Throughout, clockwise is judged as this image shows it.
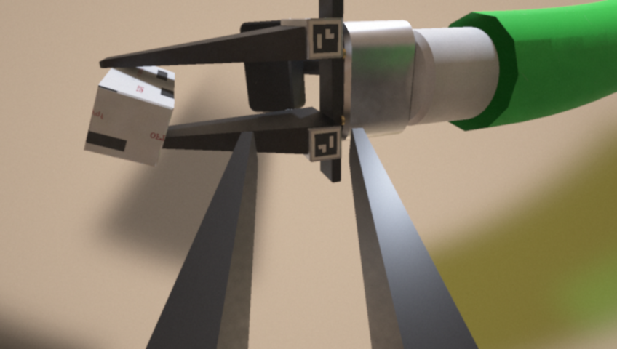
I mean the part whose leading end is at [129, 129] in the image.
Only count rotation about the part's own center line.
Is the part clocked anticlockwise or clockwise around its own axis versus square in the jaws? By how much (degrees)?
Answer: 24° clockwise
